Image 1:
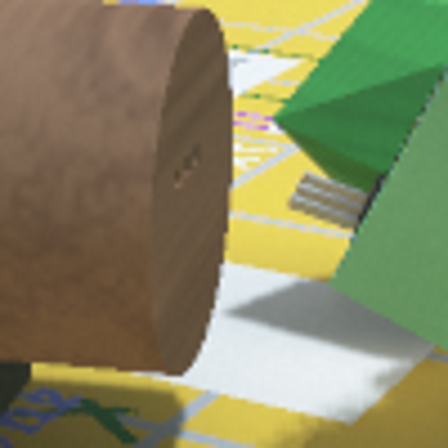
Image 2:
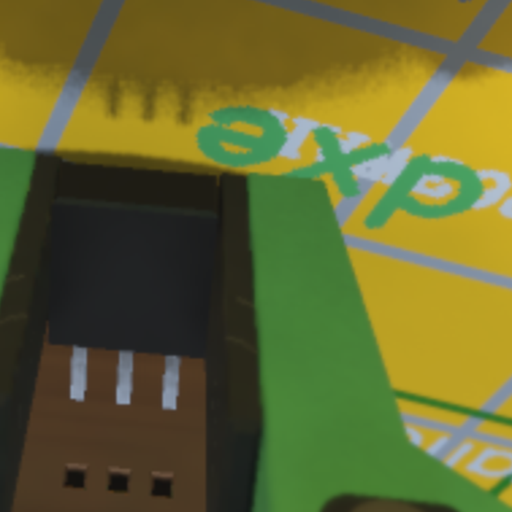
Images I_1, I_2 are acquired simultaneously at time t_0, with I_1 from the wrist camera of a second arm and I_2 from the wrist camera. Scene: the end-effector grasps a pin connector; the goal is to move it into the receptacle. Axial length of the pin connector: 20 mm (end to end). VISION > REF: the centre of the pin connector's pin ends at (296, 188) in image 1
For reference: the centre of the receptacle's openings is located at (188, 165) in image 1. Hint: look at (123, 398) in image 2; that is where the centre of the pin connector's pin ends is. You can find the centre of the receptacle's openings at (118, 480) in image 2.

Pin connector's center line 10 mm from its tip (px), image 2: (130, 296)
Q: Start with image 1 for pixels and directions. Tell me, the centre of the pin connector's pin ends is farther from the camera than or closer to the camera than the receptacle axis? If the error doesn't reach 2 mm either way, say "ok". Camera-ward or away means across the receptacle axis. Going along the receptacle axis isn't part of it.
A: ok
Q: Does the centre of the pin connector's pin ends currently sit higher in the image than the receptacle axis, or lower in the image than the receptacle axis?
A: Lower
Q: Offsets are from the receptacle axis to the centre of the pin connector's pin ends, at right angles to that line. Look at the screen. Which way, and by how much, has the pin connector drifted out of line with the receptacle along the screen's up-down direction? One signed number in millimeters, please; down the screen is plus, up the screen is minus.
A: +1.4 mm
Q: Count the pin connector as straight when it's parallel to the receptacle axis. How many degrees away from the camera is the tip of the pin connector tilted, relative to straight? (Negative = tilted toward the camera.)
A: -5°
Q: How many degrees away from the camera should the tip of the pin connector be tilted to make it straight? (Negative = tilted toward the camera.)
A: 5°
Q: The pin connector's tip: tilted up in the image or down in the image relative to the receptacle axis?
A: Up
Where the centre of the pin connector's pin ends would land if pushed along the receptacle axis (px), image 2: (120, 462)
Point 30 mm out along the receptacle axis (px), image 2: (128, 272)
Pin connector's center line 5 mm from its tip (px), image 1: (346, 206)
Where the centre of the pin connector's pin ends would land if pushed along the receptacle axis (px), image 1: (188, 180)
